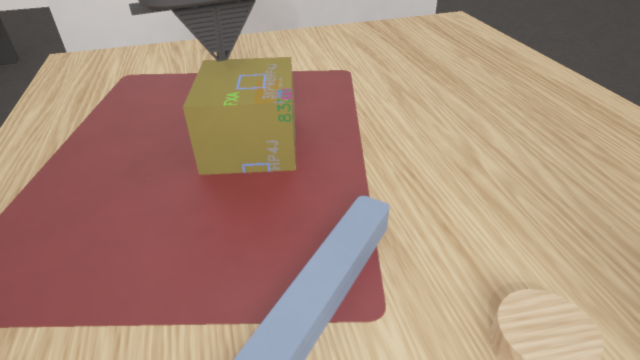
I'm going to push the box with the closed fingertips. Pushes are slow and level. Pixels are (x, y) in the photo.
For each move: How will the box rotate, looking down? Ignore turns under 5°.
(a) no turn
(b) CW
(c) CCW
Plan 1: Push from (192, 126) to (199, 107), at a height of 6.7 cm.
b
